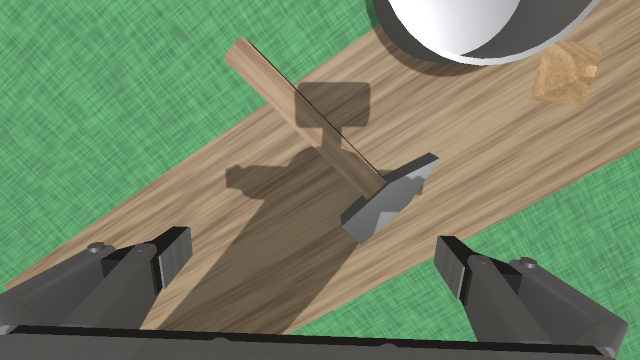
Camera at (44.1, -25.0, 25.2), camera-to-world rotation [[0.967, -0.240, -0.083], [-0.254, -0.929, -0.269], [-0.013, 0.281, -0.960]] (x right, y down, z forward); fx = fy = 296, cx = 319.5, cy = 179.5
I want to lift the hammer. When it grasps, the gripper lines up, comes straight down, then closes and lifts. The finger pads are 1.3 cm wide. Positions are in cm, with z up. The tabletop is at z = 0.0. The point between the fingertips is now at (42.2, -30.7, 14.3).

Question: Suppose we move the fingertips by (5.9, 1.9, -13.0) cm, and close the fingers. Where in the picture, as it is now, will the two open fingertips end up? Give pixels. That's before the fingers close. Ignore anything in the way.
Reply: (321, 125) and (446, 129)

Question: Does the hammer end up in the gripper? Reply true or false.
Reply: false
